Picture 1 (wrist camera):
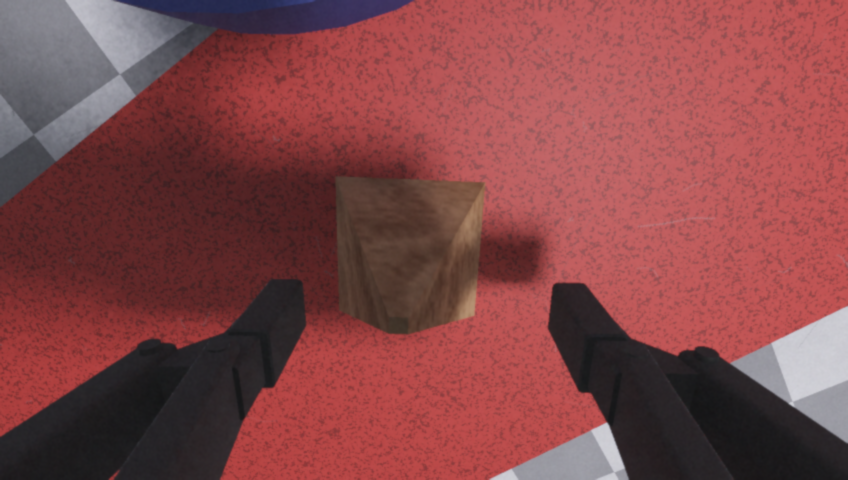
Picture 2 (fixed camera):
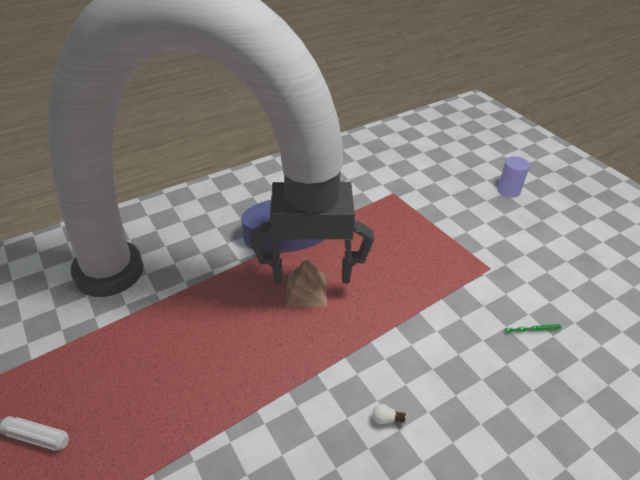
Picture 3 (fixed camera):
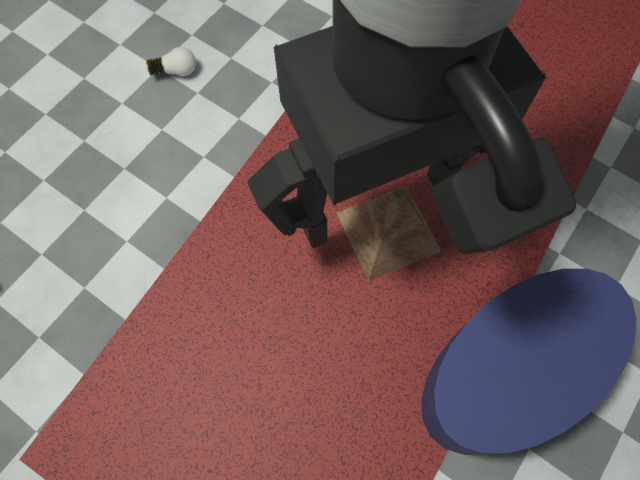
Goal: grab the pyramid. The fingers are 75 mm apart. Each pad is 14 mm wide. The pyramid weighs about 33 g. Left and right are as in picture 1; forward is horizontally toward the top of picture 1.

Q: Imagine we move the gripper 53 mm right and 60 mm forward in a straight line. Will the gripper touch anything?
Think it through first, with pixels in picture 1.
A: Path of the gripper's tip: [427, 305] to [630, 98]
Height above the table: 31 mm to 31 mm
After 28 mm, a finger hits the pyramid at [362, 261].
Answer: Yes.
